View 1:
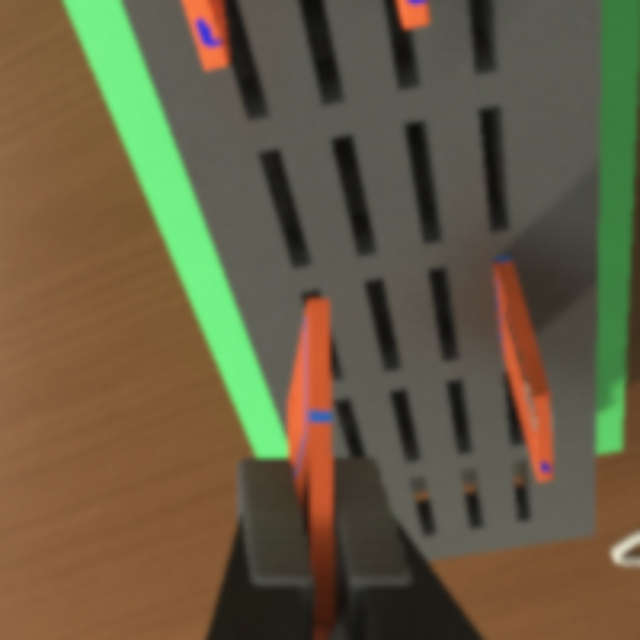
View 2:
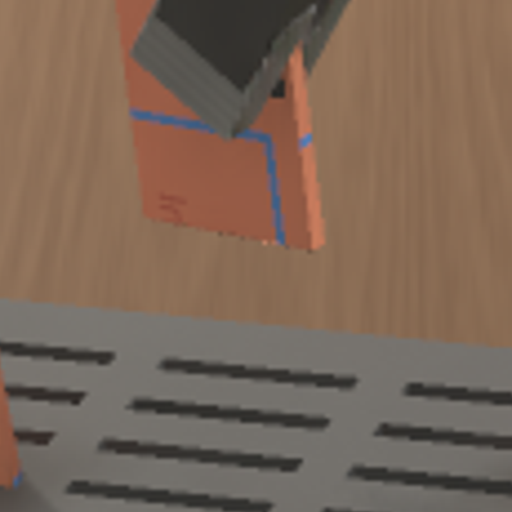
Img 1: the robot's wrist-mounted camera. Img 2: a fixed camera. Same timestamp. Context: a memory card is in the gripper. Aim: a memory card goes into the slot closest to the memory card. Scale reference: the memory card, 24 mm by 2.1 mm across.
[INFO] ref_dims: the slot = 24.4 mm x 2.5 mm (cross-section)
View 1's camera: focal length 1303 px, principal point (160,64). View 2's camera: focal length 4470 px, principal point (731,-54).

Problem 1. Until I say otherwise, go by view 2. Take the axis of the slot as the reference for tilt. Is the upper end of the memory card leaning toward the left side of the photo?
No
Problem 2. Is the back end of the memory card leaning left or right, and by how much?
Right, 2°
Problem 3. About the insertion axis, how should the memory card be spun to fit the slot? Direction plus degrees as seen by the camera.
CCW 14°
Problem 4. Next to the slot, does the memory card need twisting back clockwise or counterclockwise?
counterclockwise
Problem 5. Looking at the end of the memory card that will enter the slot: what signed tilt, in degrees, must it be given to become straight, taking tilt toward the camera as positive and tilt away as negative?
-7°
